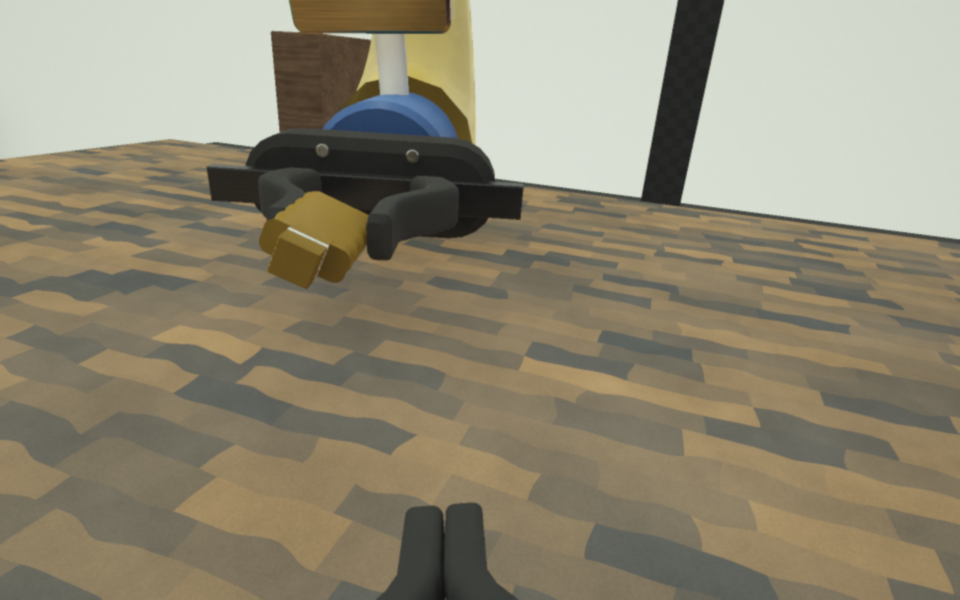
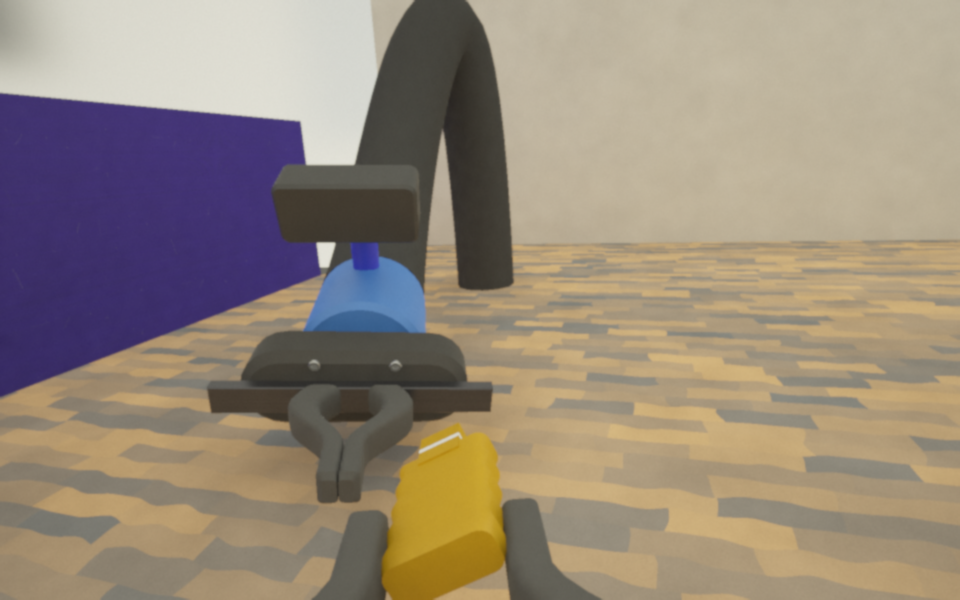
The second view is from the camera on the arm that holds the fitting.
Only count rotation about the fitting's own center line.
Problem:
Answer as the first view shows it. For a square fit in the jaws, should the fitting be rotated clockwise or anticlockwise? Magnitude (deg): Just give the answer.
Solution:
23° anticlockwise
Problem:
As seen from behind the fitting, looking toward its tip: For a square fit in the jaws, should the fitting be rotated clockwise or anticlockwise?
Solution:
clockwise
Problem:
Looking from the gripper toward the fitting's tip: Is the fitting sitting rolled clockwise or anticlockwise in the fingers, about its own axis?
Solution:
anticlockwise
